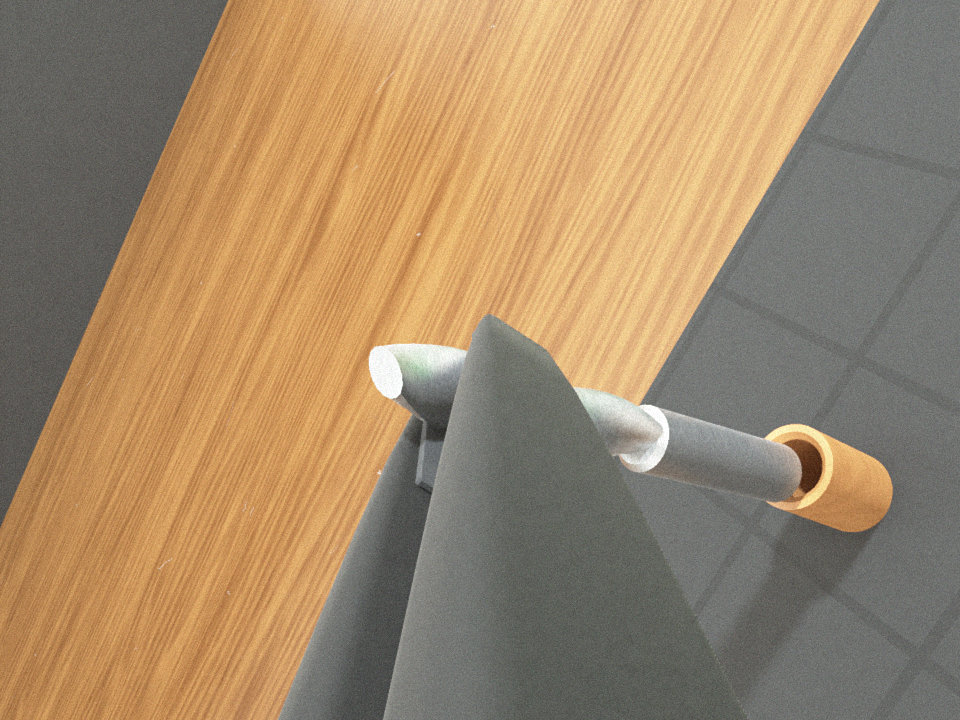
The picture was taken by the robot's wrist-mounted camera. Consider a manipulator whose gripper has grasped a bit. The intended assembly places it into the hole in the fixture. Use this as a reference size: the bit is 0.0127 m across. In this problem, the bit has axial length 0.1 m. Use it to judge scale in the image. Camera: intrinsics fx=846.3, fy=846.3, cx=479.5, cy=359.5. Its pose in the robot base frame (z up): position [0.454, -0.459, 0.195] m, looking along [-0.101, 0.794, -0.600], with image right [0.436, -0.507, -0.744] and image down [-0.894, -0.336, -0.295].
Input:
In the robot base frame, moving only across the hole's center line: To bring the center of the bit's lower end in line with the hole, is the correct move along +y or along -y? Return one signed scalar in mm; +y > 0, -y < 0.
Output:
0
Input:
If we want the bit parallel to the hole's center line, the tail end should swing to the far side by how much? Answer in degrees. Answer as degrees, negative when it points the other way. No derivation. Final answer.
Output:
-1.4
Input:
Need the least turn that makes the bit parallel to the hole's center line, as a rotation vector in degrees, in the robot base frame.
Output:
[1, 5, 0]
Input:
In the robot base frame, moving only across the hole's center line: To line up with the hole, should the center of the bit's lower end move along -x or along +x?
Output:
+x
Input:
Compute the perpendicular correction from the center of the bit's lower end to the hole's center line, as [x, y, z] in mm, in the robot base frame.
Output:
[2.5, -0.1, 0.0]
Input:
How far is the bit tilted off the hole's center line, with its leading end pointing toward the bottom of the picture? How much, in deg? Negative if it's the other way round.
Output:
-4.4
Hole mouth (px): (791, 466)
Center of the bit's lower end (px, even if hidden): (778, 473)
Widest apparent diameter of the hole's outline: 59 px
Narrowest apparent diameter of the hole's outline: 54 px
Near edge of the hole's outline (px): (816, 476)
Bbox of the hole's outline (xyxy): [764, 437, 819, 495]
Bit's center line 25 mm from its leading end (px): (705, 454)
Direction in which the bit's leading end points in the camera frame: [0.78, 0.23, 0.58]
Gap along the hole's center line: 3 mm
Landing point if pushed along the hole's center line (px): (785, 476)
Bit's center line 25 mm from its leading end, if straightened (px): (711, 446)
